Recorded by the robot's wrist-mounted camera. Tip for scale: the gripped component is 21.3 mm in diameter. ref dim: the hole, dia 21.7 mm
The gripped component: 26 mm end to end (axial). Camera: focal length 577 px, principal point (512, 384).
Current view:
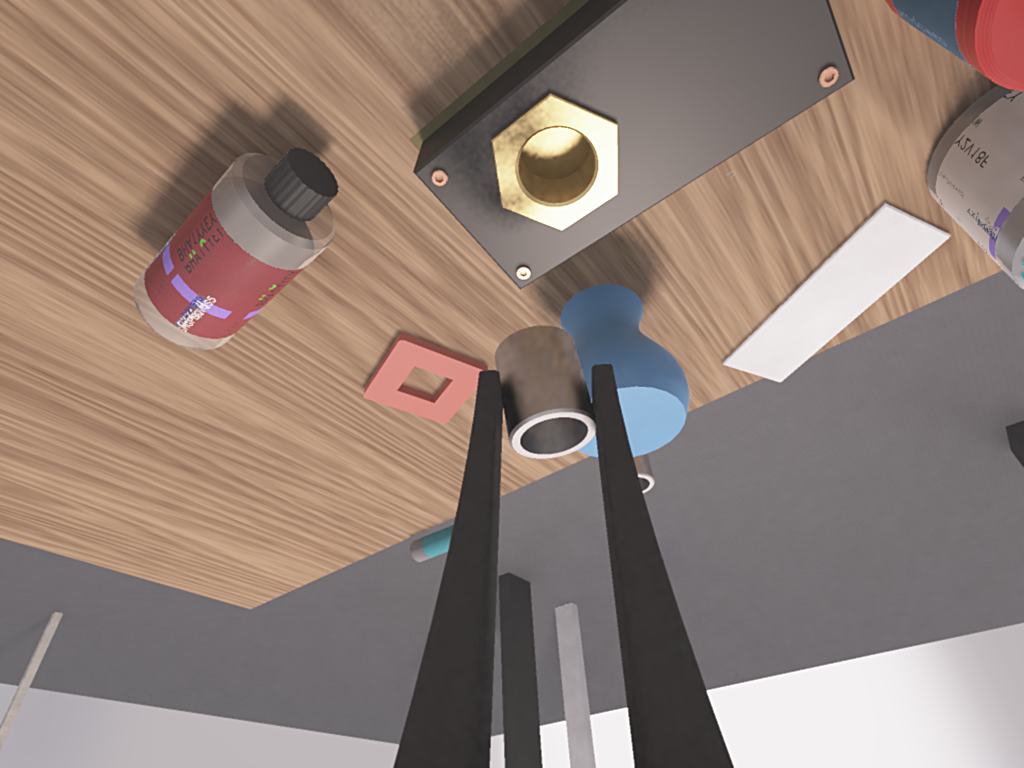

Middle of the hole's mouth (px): (556, 168)
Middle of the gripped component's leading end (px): (534, 353)
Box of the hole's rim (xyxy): [518, 129, 595, 204]
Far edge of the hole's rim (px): (558, 204)
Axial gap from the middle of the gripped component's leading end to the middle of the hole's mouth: 43.7 mm
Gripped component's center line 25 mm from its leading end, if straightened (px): (536, 424)
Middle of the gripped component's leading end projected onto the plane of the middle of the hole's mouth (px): (533, 261)
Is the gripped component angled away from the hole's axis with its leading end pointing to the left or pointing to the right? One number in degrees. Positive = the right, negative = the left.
-9
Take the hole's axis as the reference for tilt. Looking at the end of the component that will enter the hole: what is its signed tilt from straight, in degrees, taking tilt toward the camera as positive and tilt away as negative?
10°
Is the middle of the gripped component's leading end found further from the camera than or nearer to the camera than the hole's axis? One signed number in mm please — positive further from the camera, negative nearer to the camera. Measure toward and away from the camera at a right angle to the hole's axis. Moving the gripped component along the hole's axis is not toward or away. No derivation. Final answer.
29.6
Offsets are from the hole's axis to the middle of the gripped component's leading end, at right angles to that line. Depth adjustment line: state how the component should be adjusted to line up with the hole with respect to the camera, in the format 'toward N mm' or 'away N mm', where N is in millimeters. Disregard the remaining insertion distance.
toward 29.6 mm
